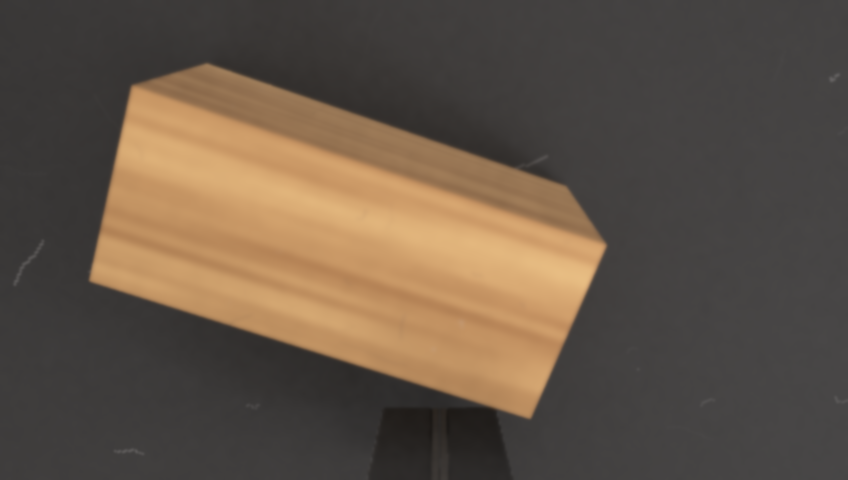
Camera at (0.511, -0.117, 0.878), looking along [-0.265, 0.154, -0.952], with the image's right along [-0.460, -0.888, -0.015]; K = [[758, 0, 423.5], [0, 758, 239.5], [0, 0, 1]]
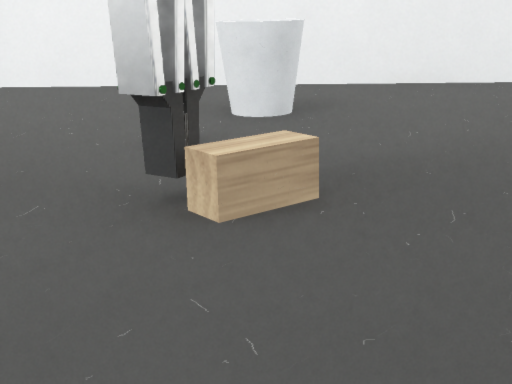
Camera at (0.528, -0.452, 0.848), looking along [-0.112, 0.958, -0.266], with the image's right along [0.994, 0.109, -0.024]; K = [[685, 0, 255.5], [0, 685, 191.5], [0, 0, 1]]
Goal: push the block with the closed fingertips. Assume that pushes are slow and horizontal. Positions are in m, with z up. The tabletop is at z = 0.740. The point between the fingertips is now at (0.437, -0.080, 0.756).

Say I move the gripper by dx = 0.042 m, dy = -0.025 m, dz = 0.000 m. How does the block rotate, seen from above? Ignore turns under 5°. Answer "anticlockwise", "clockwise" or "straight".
anticlockwise

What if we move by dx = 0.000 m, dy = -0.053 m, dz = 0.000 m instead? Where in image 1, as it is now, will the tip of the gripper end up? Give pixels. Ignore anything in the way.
(708, 345)

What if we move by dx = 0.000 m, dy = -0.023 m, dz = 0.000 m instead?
(553, 413)

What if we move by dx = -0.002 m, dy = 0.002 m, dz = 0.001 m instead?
(436, 479)
